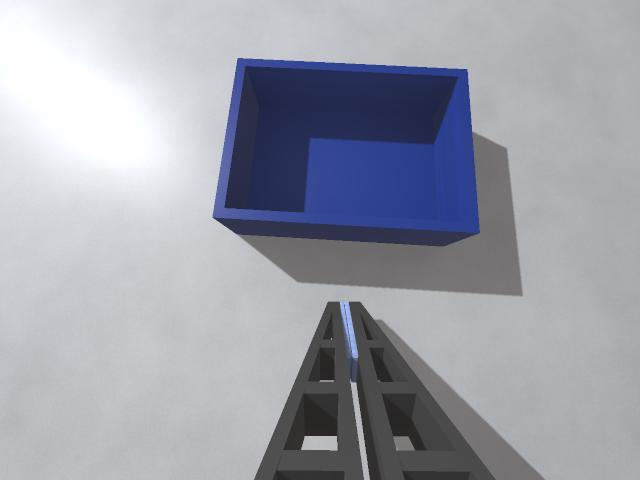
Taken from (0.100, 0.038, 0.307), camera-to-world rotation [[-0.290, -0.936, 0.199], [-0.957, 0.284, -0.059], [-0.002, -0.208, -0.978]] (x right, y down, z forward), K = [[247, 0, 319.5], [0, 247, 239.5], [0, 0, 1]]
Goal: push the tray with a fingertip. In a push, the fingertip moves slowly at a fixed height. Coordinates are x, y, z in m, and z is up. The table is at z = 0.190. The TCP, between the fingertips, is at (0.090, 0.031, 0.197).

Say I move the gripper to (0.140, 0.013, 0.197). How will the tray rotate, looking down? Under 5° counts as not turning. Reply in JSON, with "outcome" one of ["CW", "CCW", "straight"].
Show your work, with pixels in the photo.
The push goes from (343, 312) to (347, 194).
In the photo, it goes mostly up.
The center of mass is at (344, 161).
The push's line passes through the center of mass.
Pushing up, through the center of mass, slides it with almost no turn.
Answer: {"outcome": "straight"}

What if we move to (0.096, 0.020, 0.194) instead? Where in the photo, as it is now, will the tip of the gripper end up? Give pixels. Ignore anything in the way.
(362, 290)
